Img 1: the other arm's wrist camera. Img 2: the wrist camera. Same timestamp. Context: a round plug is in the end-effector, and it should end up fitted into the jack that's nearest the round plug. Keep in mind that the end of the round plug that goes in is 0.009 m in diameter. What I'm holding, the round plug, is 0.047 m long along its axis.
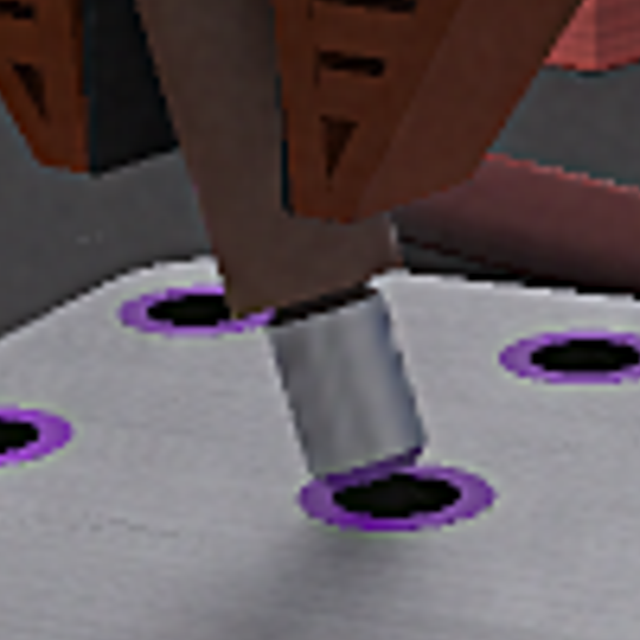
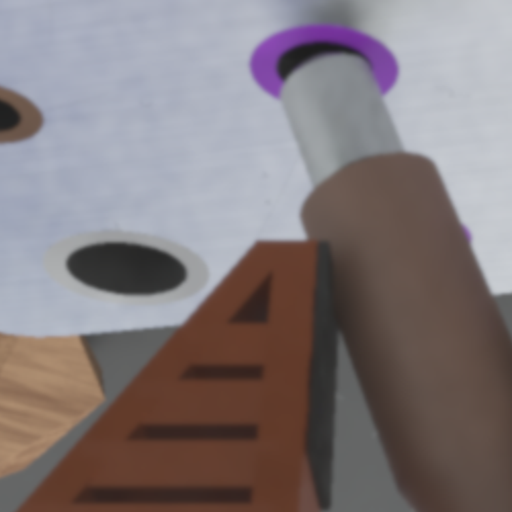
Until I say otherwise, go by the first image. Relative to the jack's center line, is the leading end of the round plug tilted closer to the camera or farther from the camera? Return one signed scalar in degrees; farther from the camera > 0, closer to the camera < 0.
-14
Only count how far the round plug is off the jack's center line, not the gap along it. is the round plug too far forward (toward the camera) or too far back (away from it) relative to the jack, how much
too far forward, 2 mm
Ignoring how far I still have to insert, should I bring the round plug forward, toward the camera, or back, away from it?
I should bring it back.
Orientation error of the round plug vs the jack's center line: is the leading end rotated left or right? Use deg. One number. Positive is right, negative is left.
15
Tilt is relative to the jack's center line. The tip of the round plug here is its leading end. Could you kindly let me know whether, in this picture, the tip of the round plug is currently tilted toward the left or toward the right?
The tip is tilted toward the right.
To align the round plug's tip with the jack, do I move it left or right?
right
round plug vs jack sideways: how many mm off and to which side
2 mm, left
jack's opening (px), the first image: (396, 496)
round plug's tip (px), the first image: (374, 476)
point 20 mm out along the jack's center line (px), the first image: (389, 234)
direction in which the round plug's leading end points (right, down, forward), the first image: [0.29, 0.96, -0.01]
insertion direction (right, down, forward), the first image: [0.02, 0.98, 0.22]
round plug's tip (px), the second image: (321, 74)
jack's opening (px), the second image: (324, 69)
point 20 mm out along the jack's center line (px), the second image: (313, 253)
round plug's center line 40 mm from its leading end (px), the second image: (476, 464)
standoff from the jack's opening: 2 mm
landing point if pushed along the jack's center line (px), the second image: (322, 54)
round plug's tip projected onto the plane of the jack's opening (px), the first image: (375, 505)
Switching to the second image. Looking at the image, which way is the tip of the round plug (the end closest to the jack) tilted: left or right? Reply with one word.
left
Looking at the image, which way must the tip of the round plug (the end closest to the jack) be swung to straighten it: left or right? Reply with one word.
right
